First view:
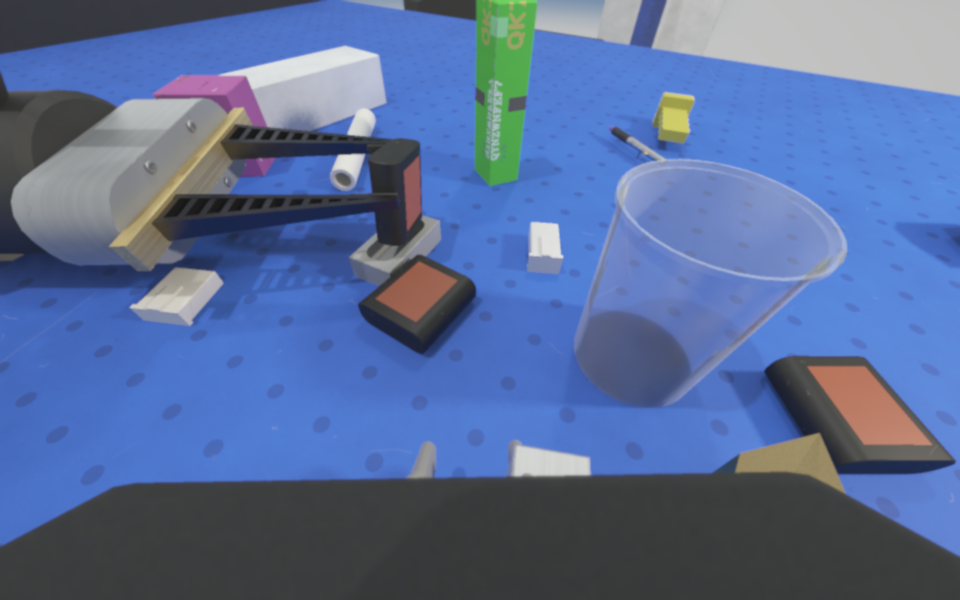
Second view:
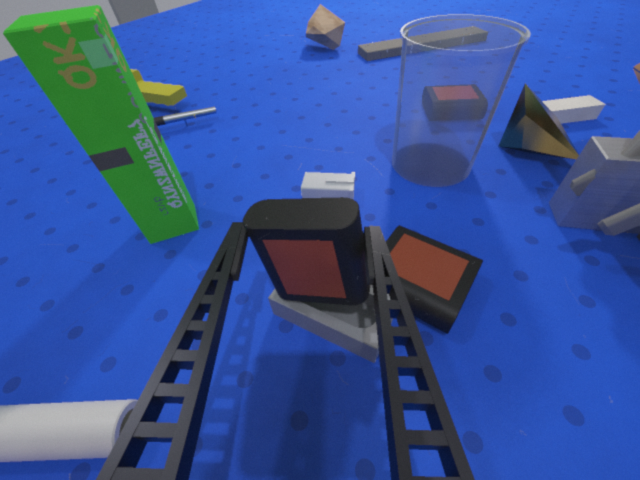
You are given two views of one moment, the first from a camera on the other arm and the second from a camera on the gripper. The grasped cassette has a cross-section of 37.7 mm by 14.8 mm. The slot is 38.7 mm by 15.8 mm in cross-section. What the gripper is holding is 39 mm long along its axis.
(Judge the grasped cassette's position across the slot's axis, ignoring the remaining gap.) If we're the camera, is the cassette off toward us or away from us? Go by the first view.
away from us

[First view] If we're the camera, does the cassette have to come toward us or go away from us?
toward us

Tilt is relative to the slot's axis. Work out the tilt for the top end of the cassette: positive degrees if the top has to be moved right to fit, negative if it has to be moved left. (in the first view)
-5.3°

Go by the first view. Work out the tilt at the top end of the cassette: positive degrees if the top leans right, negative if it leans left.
+5.3°

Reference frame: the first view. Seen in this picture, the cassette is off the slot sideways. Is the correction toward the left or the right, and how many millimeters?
Toward the left, 3.1 mm

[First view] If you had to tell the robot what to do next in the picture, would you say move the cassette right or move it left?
I'd say move it left.

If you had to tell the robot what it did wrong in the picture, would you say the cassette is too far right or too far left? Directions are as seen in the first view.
I'd say it's too far right.

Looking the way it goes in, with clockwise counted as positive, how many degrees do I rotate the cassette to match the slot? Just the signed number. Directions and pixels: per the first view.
+16.2

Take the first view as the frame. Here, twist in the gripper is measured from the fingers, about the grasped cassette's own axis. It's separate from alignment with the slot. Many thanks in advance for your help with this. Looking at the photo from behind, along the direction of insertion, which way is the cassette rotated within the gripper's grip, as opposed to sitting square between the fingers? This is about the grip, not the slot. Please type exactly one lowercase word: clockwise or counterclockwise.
clockwise

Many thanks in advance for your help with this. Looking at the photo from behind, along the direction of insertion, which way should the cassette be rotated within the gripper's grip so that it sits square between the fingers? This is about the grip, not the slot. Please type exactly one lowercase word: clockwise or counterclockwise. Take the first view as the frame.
counterclockwise

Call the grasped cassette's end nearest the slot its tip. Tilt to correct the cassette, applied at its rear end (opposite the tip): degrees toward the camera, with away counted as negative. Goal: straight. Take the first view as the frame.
7.2°
